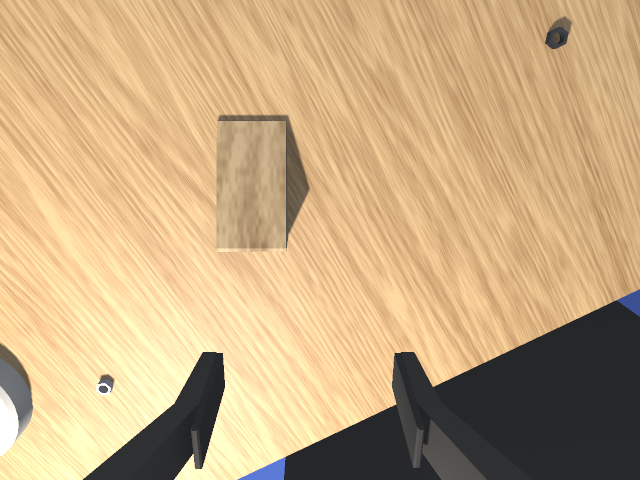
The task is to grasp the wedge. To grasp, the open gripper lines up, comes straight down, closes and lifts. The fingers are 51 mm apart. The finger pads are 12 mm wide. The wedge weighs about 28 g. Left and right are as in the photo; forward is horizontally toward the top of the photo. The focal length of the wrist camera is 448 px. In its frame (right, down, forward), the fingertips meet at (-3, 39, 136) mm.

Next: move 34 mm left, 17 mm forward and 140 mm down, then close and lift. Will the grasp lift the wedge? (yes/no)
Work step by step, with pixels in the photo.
Open fingertips: (208, 200) and (295, 200)
Their height above the table: 16 mm
Way in: clear.
The fingers overlap it by 6 mm from their tips.
Width at the pads: 39 mm
Once gripped, the pads press on it head-on.
Weight: about 28 g
Center of mass: (253, 199), 1 mm horizontally from the middle of where it's gripped
The pads can hold that.
Answer: yes
